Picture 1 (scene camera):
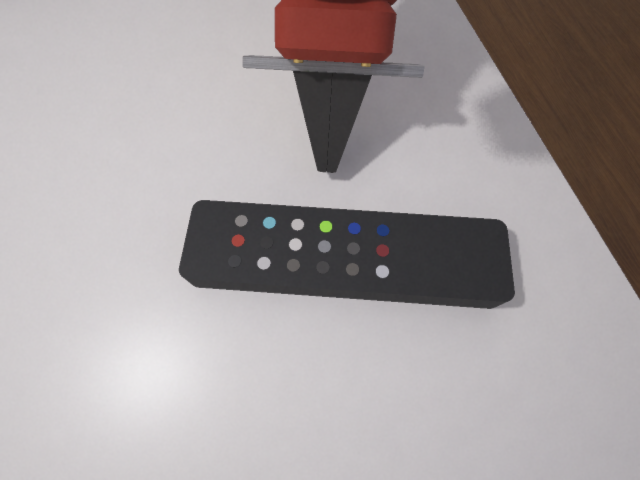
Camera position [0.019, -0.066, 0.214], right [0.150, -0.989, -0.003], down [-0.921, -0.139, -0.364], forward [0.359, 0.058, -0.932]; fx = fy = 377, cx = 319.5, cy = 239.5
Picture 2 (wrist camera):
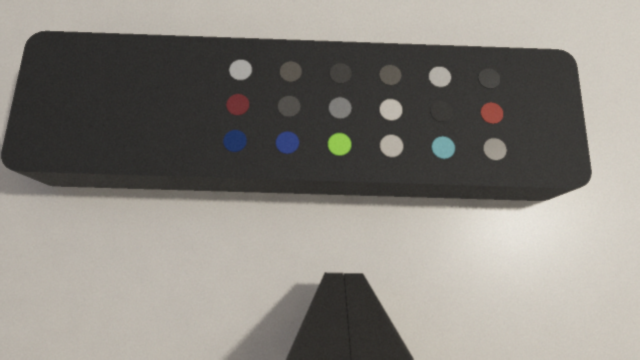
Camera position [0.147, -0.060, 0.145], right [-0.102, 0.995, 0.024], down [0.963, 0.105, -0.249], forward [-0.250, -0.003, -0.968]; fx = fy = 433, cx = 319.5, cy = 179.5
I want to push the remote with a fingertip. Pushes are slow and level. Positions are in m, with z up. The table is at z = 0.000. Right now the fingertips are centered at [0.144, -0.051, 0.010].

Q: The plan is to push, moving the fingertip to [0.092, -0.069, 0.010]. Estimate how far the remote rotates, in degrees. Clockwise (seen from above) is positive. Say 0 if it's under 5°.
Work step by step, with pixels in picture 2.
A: The push goes from [342, 285] to [302, 119].
In picture 2, it goes mostly up.
The center of mass is at [302, 118].
The push's line passes through the center of mass.
Pushing up, through the center of mass, slides it with almost no turn.
Answer: 0
